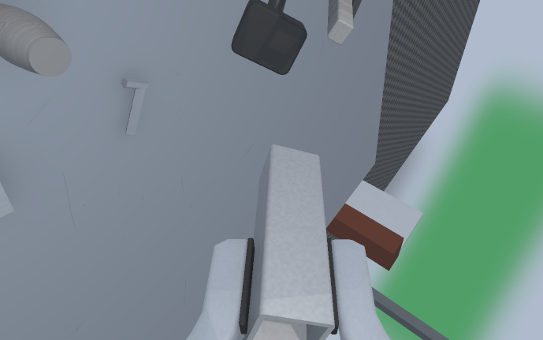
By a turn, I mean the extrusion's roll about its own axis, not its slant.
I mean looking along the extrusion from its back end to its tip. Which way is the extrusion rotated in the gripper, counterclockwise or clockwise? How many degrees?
clockwise, 17 degrees
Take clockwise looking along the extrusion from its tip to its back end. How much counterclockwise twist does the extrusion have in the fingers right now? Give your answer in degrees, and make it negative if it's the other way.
17
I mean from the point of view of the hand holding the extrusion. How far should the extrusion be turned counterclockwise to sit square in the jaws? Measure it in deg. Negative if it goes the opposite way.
17
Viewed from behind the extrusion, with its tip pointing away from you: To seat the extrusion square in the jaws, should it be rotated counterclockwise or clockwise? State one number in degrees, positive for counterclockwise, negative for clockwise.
17
